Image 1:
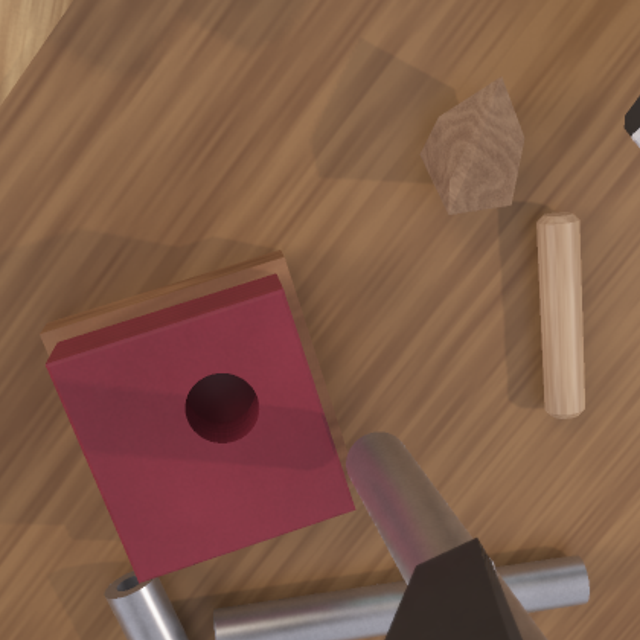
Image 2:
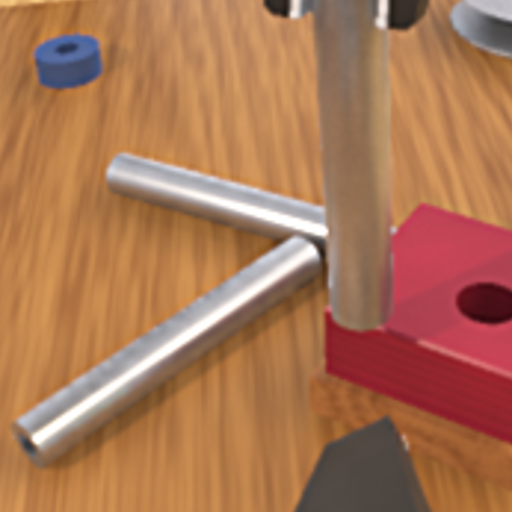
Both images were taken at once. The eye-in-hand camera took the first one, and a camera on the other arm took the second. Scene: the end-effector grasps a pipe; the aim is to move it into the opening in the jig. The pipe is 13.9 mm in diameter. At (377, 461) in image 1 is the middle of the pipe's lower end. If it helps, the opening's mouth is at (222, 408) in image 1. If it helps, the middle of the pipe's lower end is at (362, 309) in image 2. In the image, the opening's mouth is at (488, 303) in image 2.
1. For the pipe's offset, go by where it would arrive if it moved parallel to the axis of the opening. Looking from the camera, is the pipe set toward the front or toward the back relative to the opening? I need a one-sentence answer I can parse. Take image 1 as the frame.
It is set toward the back.
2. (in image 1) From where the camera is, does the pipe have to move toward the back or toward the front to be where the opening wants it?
front
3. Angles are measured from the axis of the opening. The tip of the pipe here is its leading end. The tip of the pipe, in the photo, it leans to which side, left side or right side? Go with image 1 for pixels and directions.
left
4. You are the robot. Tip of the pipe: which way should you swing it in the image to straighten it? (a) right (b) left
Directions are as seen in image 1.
a
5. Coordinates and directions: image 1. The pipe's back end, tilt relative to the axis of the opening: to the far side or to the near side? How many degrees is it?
1 degree to the far side
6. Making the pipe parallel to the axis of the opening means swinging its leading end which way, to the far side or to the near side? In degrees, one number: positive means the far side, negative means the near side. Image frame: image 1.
1
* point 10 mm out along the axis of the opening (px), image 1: (223, 422)
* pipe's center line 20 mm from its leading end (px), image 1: (398, 495)
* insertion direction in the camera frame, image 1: [-0.19, -0.33, 0.93]
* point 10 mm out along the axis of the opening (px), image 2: (492, 270)
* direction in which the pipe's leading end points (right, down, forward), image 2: [0.05, 0.72, 0.69]
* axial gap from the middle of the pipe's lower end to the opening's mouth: 10.6 mm
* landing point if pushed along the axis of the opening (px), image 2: (361, 344)
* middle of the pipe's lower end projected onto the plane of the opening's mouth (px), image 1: (369, 446)
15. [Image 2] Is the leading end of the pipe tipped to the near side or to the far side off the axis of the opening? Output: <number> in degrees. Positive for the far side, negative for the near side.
2
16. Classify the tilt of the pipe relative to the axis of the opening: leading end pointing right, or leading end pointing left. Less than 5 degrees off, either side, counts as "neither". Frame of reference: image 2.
neither
